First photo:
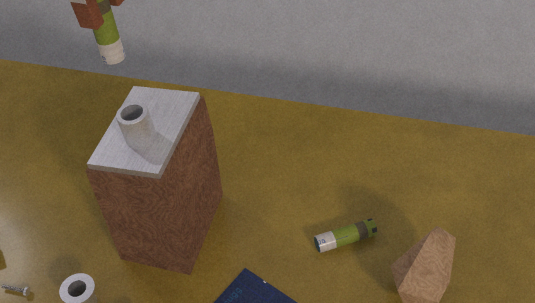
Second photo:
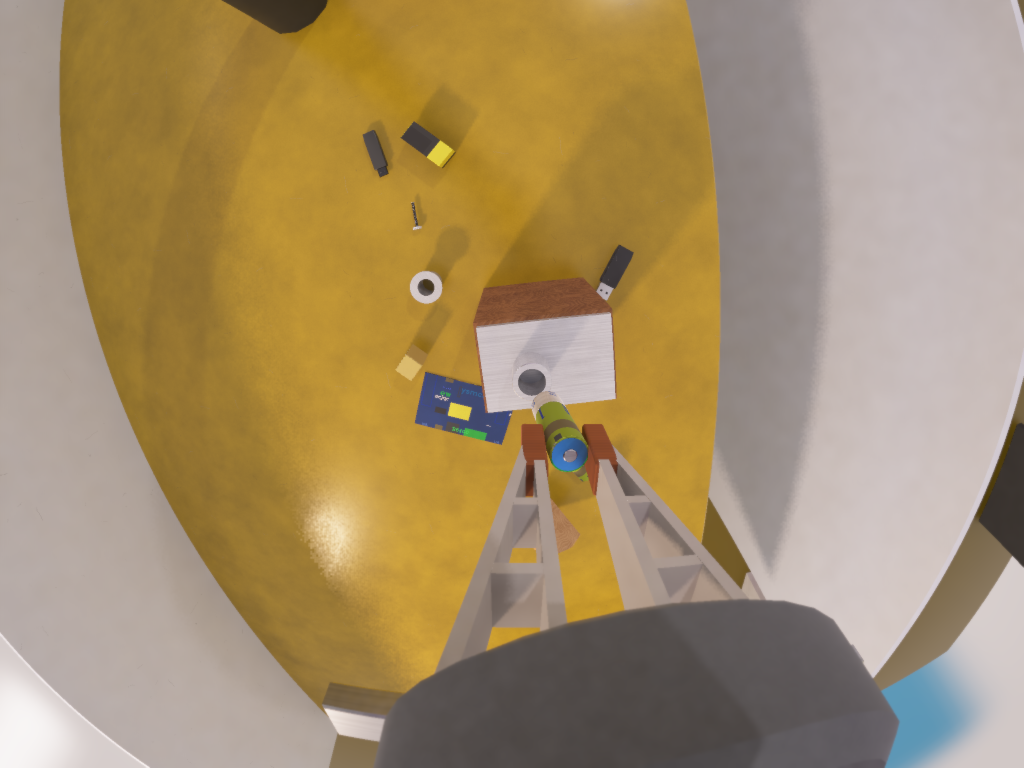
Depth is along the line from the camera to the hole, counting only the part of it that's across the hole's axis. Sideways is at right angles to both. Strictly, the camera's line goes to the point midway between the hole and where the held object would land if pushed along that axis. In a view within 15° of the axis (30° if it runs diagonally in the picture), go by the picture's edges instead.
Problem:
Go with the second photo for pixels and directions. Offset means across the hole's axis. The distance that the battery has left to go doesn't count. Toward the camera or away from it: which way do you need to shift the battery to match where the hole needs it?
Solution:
Away
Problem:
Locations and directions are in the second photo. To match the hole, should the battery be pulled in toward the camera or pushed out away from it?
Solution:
Pushed out
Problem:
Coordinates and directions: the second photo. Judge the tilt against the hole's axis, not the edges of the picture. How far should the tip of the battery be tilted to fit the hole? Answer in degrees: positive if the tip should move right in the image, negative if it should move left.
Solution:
+5.5°
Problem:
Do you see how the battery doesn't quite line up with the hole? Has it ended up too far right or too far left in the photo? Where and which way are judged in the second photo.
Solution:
It's ended up too far right.
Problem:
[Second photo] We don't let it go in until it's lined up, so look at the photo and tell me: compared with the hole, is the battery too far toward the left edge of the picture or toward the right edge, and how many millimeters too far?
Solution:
Toward the right edge, 6 mm
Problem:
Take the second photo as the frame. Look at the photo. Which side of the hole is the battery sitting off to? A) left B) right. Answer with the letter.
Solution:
B
